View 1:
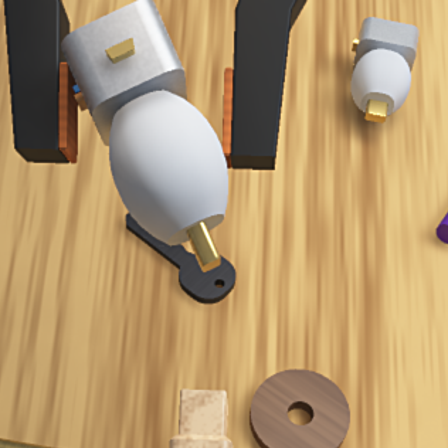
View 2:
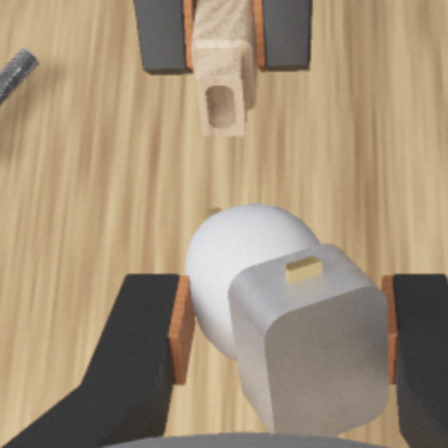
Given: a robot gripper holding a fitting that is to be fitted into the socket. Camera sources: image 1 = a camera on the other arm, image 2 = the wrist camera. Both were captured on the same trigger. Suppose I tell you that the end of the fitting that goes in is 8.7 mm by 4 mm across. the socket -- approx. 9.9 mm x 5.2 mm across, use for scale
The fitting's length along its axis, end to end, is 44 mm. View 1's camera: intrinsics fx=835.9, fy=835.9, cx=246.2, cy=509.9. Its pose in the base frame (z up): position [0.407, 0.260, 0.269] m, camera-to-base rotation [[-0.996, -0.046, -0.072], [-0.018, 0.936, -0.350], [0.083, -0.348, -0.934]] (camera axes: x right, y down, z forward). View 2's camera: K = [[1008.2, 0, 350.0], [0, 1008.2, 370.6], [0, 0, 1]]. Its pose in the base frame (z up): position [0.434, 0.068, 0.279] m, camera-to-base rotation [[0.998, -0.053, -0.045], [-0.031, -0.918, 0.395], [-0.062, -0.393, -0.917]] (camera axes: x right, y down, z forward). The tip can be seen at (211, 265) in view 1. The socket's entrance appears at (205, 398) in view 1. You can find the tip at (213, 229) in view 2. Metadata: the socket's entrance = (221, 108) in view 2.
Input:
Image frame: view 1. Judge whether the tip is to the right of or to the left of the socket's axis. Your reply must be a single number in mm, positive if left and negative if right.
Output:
-0.1
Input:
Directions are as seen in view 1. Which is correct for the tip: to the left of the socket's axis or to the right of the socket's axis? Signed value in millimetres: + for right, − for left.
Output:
0.1
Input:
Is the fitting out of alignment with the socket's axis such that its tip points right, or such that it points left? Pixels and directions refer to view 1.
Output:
Right
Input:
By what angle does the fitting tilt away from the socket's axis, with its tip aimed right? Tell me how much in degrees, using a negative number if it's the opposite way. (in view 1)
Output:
27
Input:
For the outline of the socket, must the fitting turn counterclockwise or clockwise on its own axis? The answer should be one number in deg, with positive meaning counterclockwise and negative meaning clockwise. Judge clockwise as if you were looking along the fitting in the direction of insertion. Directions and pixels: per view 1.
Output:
0
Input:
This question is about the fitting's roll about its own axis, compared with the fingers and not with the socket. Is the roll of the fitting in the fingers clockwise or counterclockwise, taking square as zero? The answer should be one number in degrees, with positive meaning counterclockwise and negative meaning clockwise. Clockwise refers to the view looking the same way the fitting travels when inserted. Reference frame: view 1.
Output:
4
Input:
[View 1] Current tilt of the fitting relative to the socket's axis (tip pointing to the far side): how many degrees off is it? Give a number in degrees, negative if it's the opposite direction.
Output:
13
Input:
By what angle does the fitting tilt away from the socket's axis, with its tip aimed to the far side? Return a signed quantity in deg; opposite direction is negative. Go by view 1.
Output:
13
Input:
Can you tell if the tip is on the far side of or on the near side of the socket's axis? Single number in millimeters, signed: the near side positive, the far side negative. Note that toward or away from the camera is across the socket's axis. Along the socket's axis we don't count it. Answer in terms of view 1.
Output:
-3.9
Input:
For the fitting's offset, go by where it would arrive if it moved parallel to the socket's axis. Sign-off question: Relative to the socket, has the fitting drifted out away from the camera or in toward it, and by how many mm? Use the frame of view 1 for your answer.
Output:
Out away from the camera, 3.9 mm
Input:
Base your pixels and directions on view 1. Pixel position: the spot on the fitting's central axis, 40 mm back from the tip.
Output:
(122, 66)
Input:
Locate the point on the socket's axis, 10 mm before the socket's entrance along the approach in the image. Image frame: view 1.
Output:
(207, 346)
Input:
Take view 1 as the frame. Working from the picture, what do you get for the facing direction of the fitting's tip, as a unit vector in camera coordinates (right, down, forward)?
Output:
[0.41, 0.90, 0.13]
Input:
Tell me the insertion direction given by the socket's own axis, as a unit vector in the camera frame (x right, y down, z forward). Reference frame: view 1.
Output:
[-0.04, 0.99, -0.11]
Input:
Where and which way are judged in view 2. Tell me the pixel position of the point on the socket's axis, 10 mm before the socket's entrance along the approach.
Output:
(217, 143)
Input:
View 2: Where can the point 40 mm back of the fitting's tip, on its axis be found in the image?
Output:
(317, 356)
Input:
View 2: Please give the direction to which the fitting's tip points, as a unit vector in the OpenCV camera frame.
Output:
[-0.46, -0.55, 0.70]
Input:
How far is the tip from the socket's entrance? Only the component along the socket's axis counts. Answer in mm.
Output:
27.6 mm
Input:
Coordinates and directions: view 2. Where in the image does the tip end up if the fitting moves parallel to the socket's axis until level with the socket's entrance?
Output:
(223, 124)
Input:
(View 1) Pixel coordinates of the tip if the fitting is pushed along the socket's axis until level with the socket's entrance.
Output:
(205, 403)
